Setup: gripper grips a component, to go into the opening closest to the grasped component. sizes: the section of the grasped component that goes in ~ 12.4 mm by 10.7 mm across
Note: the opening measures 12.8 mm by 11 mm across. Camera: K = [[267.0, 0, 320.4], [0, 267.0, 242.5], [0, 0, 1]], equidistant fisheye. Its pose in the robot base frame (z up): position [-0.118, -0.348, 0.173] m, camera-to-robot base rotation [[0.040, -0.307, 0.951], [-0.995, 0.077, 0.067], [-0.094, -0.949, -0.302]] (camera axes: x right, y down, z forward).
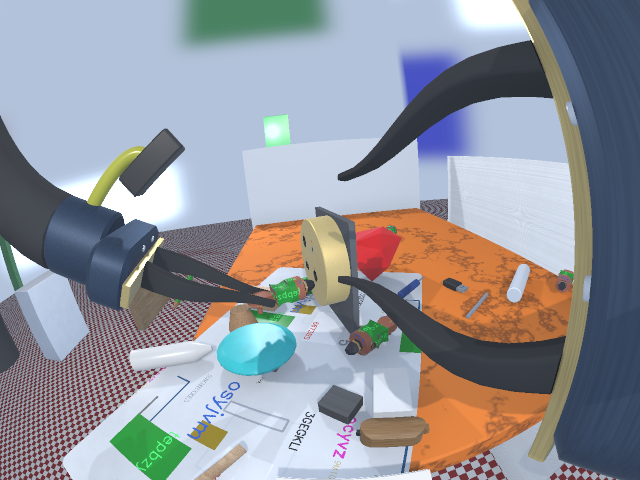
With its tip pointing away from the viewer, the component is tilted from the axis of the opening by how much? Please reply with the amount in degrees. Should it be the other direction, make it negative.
+7
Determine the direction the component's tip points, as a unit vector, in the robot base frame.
[0.47, -0.88, 0.01]
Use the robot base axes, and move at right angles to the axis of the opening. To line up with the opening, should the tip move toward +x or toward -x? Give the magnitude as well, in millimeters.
Can't tell exactly from this view: probably between 0 mm and 10 mm +x. A closer look or another angle would help.
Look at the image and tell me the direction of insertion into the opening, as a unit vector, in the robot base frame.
[0.35, -0.94, 0.00]
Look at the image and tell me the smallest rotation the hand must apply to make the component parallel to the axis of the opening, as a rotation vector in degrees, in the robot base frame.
[1, 0, -8]
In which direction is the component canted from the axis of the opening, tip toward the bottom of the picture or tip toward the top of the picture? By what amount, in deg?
Up, 4°
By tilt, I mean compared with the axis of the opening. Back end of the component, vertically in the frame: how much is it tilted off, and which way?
4°, down
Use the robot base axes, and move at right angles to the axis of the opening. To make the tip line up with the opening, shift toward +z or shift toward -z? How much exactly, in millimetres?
+z, 6 mm
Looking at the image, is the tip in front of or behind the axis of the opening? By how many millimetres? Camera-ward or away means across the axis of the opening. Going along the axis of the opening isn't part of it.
Unclear from this view: probably between 12 mm in front and 7 mm behind. I'd look again from closer, or from another side.
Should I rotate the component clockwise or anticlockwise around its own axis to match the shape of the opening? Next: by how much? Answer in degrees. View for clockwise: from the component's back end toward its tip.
Can't tell exactly from this view: somewhere between 32° clockwise and 6° anticlockwise. I'd look again from closer, or from another side.
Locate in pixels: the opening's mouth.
(315, 276)
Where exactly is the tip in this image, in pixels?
(313, 283)
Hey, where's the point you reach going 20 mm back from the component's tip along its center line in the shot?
(295, 289)
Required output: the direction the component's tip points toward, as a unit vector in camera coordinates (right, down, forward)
[0.89, -0.22, 0.39]
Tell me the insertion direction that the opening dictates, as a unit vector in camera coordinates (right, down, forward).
[0.95, -0.18, 0.27]
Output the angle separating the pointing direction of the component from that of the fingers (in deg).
30°
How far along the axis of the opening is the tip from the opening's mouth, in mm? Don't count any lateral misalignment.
4 mm
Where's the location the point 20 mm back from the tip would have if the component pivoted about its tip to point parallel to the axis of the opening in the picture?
(294, 287)
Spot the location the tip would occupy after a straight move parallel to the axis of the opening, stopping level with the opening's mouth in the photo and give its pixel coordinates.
(317, 282)
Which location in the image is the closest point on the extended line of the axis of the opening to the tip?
(311, 276)
